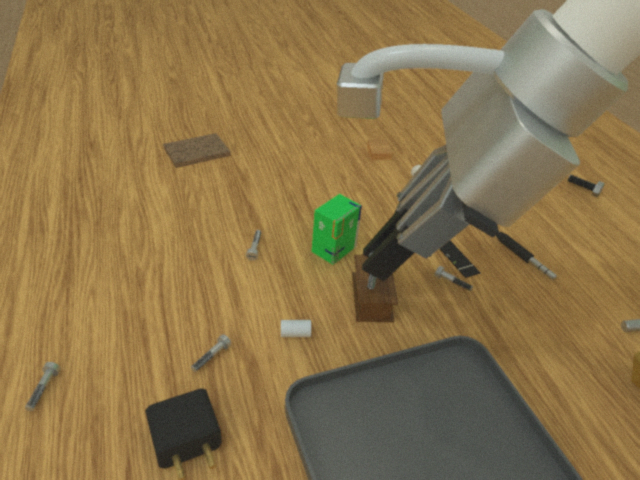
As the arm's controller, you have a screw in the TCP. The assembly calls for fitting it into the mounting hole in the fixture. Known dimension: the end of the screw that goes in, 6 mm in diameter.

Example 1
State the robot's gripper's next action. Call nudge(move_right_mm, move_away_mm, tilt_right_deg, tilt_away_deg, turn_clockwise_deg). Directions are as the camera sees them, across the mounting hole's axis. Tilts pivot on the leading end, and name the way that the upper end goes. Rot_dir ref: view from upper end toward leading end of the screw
nudge(0.0, 0.1, 0, 0, 0)
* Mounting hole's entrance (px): (371, 286)
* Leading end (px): (371, 286)
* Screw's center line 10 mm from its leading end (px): (372, 278)
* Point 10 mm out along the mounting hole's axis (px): (372, 278)
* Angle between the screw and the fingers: 28 deg
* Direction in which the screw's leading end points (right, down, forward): [-0.07, 0.77, 0.63]
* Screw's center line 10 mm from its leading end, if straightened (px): (372, 278)
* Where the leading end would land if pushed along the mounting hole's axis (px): (371, 287)
